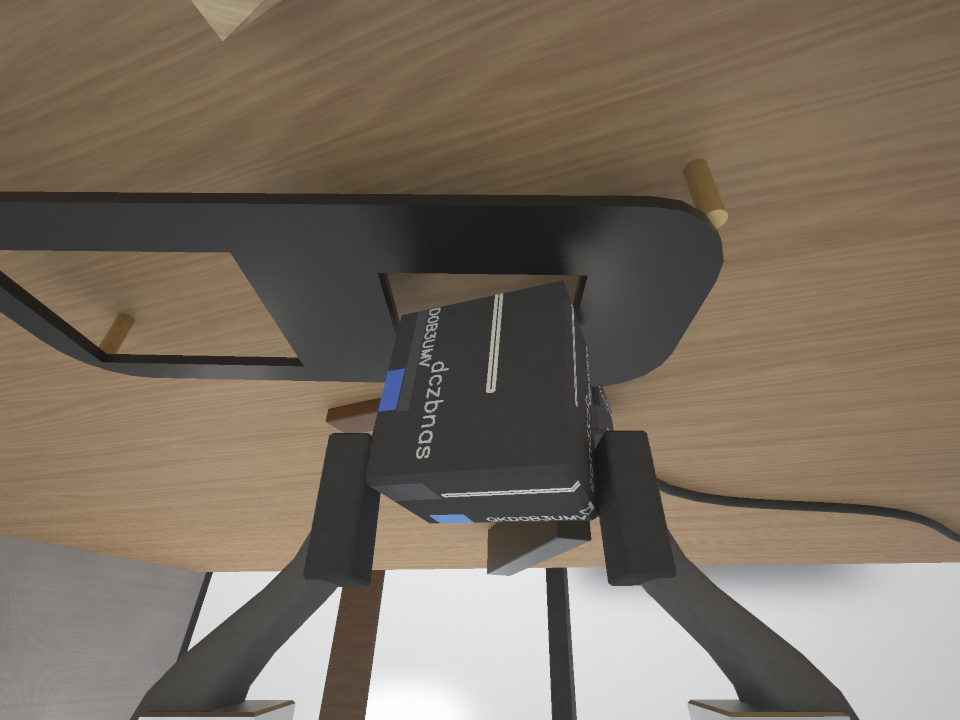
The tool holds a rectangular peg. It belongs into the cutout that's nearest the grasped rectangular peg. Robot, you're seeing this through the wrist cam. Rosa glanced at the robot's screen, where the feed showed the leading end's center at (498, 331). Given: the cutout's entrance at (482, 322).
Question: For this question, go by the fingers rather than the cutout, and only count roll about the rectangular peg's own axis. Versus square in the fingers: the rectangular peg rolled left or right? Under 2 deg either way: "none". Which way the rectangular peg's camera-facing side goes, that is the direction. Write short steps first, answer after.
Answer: Across its leading end, its midline runs from (432, 343) to (572, 318)
Square in the fingers, that would run from (425, 327) to (573, 336)
So it's rolled about 21° left
Answer: left
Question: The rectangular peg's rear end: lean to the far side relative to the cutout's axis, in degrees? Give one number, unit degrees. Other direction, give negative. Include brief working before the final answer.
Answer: If it were straight, the rectangular peg would be seen about 53° from end-on
It's seen about 51° from end-on
Its rear end leans 53 - 51 = 2° to the near side, so its leading end points to the far side
Answer: -2
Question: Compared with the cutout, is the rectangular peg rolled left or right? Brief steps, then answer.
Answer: Across its leading end, its midline runs from (432, 343) to (572, 318)
Matched to the cutout, that would run from (425, 327) to (573, 336)
So it's rolled about 21° left
Answer: left
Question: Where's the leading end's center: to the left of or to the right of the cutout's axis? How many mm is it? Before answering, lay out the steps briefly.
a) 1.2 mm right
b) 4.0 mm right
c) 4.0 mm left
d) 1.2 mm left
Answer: Leading end at (498, 331), cutout at (482, 322)
Gap along the axis ≈ 3.0 mm
Pushed straight in, it lands at (498, 322)
Its miss has a component of 15.8 px right
Scale that way ≈ 3.92 px/mm
Offset = 15.8 / 3.92 = 4.0 mm
Answer: b
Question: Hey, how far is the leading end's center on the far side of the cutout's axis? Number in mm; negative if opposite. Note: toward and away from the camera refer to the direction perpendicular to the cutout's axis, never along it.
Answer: -0.2
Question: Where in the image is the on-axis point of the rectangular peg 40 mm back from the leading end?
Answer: (485, 487)
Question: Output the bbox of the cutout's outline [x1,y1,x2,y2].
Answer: [382, 276, 582, 359]
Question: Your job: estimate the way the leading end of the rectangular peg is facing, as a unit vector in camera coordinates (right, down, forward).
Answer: [0.09, -0.82, 0.57]
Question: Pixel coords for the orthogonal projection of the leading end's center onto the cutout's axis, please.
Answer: (482, 331)
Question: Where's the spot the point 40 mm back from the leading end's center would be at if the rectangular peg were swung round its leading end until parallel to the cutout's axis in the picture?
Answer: (496, 490)
